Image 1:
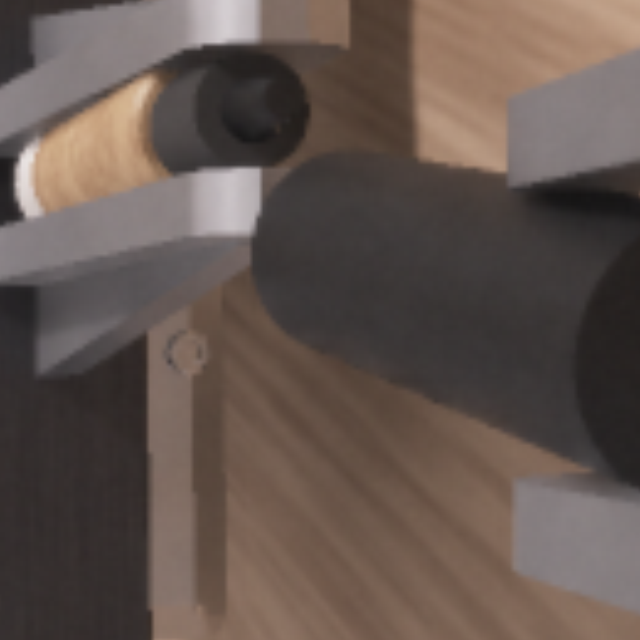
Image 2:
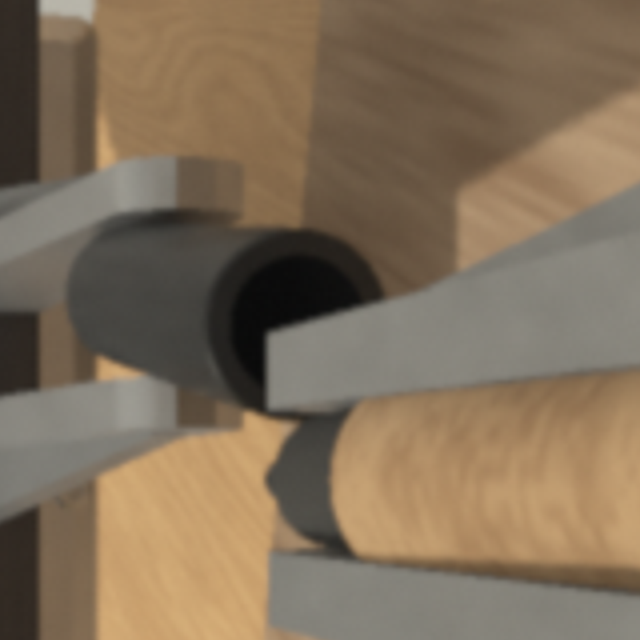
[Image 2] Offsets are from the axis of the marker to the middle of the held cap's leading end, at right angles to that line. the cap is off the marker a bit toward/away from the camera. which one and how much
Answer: away, 4 mm
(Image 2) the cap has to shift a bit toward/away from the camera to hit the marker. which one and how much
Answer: toward, 4 mm
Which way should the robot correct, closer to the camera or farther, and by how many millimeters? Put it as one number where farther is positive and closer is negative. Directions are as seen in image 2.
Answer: -4 mm
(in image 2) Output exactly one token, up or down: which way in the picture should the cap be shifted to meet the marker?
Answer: down
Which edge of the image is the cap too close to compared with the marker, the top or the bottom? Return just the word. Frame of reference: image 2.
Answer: top
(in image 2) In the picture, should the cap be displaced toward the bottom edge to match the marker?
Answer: Yes
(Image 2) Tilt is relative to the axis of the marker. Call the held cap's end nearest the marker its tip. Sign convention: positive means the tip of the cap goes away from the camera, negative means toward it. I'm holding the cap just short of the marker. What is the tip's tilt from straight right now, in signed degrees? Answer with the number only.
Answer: -4
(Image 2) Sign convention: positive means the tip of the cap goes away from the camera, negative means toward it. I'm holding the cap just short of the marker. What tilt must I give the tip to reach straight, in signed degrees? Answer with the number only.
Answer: 4
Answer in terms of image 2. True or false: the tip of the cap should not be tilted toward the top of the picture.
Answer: False
